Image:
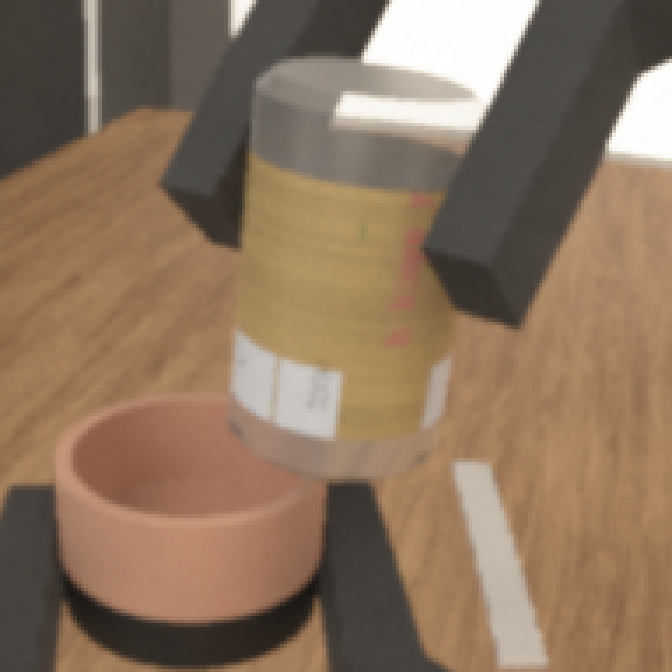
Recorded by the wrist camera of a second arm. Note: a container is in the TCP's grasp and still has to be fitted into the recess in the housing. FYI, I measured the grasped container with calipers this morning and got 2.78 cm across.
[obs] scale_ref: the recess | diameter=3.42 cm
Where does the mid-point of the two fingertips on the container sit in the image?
(333, 252)
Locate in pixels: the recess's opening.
(190, 453)
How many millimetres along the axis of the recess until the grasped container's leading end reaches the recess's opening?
8.5 mm
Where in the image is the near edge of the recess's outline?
(182, 517)
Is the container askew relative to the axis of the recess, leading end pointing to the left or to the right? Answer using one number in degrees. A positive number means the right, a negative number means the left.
-4
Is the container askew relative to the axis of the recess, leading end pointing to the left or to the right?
left
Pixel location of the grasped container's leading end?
(330, 436)
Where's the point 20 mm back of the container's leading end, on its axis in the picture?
(349, 296)
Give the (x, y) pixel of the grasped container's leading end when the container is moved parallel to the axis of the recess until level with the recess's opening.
(326, 491)
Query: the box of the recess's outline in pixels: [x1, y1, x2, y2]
[71, 400, 310, 517]
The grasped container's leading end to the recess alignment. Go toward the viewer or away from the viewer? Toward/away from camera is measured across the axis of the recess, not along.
away
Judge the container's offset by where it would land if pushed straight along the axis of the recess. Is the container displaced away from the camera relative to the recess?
No
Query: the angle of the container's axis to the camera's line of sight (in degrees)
62
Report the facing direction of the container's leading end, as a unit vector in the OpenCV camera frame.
[-0.07, 0.85, 0.52]
